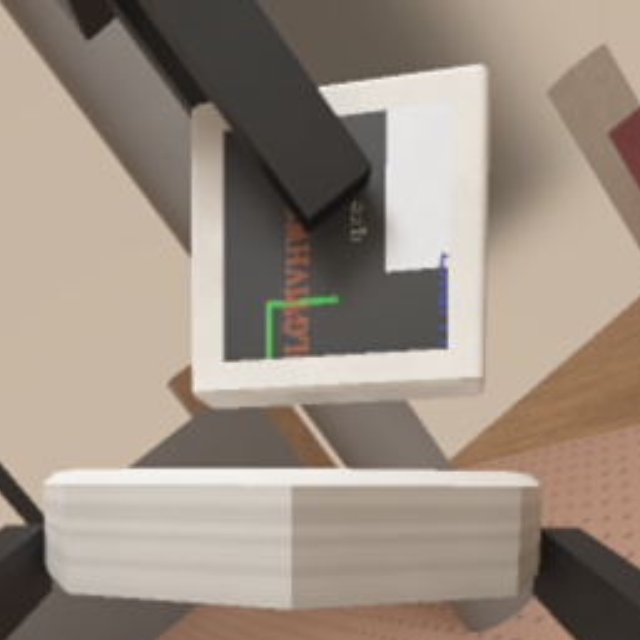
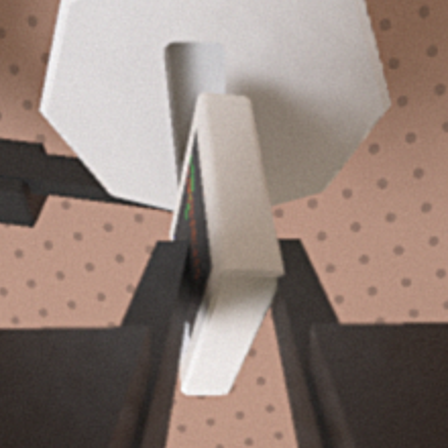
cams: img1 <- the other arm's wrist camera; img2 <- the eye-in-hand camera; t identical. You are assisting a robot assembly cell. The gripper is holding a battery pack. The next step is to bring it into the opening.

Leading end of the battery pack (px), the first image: (336, 396)
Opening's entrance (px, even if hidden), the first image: (323, 473)
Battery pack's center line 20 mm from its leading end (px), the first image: (337, 269)
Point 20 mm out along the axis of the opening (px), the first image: (324, 344)
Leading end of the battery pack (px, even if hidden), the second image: (205, 172)
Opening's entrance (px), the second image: (198, 129)
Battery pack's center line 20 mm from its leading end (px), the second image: (213, 239)
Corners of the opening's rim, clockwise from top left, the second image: (162, 42), (224, 41), (227, 196), (179, 197)
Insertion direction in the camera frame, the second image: [-0.01, -0.83, 0.56]
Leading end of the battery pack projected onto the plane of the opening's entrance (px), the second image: (206, 135)
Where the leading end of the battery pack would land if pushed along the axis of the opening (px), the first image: (335, 474)
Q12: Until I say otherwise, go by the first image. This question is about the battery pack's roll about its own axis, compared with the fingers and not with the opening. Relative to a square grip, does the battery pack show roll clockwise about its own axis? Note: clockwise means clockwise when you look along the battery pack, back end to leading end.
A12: Yes
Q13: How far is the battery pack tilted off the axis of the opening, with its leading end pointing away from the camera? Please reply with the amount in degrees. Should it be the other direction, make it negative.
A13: -6
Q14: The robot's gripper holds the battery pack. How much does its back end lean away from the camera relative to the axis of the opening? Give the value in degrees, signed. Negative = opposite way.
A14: 6
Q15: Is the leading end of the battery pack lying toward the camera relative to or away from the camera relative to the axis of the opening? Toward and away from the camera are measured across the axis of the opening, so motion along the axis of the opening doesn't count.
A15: Away
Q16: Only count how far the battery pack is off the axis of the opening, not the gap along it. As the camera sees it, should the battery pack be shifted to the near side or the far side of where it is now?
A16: the near side
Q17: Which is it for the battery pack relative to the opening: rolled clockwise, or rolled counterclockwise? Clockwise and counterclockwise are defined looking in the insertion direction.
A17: Clockwise
